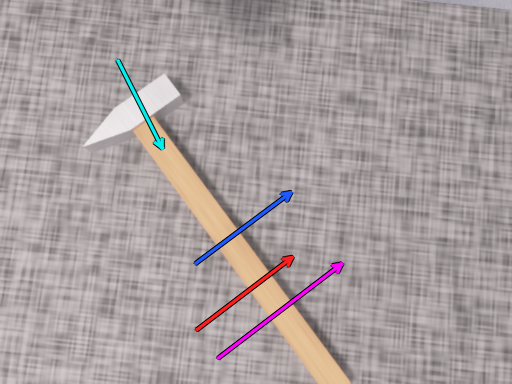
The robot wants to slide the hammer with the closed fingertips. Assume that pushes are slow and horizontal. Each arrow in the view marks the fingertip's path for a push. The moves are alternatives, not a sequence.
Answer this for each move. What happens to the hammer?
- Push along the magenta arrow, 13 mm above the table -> It slides, and turns counterclockwise by about 20° (seen from above).
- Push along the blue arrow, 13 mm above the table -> It slides, and turns counterclockwise by about 35° (seen from above).
